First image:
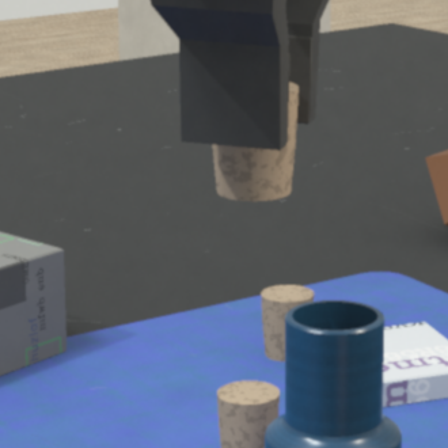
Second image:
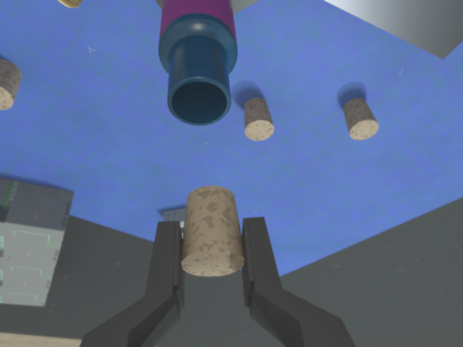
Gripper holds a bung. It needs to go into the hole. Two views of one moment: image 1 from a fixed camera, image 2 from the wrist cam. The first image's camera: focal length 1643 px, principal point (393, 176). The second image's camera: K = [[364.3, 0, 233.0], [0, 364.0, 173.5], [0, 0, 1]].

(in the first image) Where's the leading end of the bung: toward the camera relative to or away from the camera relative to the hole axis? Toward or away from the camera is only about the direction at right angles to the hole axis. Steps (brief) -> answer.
The first image: leading end at (254, 191), hole at (335, 315)
The second image: leading end at (210, 199), hole at (199, 103)
Let g be the gap along the axis, d the offset away from the first image's camera, and s the offset to the right in the first image
s ≈ -17.3 mm
In the first image it looks 25.8 mm out along the axis: 0.94 g + 0.34 d + 0.01 s = 25.8
In the second image it looks 3.1 mm across the axis (right is positive): -0.96 d - 0.27 s = 3.1
Solving: g = 27.0 mm, d = 1.6 mm
Answer: Away
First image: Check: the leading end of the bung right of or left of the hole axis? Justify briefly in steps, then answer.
Leading end at (254, 191), hole at (335, 315)
Gap along the axis ≈ 27.0 mm
Pushed straight in, it lands at (254, 312)
Its miss has a component of 80.9 px left
Scale that way ≈ 4.69 px/mm
Offset = 80.9 / 4.69 = 17.2 mm
Answer: Left
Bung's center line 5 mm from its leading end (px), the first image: (254, 168)
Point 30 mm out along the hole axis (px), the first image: (336, 179)
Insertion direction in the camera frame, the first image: [-0.02, 0.97, 0.26]
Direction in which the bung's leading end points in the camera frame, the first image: [-0.02, 0.97, 0.26]
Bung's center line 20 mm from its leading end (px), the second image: (212, 256)
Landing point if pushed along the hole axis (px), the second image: (208, 138)
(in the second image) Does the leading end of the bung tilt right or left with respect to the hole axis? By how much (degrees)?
0°
